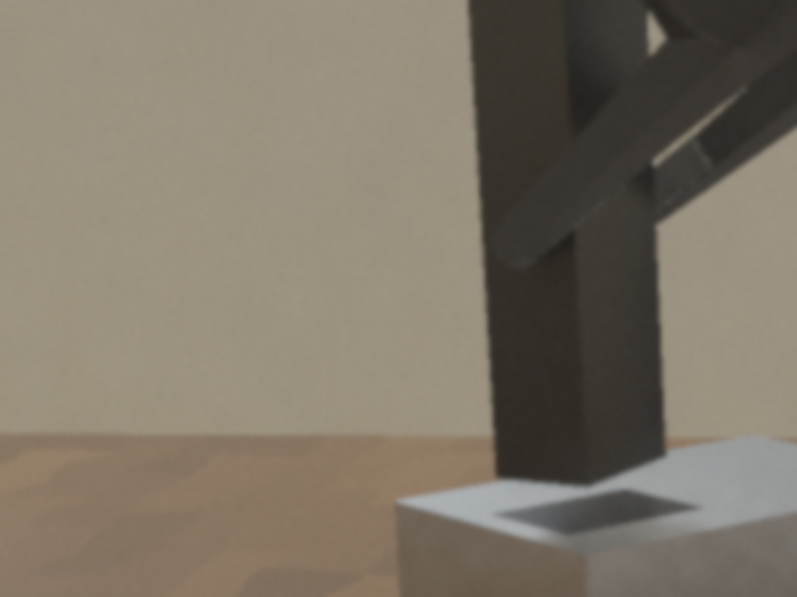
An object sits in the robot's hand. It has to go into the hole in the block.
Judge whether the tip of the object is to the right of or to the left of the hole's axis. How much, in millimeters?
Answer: Left, 2.2 mm

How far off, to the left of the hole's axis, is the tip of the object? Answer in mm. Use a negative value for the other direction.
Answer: +2.2

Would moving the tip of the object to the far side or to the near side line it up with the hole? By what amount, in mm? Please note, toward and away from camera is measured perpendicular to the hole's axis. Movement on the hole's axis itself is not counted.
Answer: Far side, 8.0 mm

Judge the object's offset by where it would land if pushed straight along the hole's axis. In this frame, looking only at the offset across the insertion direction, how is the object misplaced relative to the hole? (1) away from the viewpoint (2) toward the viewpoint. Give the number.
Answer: 2

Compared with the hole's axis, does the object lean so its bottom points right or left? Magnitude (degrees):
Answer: Right, 0.8°

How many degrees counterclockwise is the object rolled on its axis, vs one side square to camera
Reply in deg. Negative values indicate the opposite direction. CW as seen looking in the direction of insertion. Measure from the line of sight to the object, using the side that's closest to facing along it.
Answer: -33.7

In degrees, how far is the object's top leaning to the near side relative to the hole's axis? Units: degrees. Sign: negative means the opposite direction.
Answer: +1.0

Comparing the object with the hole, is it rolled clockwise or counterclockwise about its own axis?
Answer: Counterclockwise

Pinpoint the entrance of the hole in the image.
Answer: [597, 511]

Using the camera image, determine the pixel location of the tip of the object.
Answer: [581, 468]

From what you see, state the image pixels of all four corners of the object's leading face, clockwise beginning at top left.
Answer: [495, 479], [576, 449], [666, 457], [587, 488]

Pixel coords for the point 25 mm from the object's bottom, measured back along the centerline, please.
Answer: [574, 312]

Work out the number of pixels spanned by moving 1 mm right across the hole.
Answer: 6.2

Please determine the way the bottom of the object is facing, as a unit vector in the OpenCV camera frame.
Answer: [0.06, 0.97, 0.25]

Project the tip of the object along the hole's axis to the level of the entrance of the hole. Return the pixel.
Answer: [583, 522]

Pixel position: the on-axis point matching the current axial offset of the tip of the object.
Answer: [595, 457]
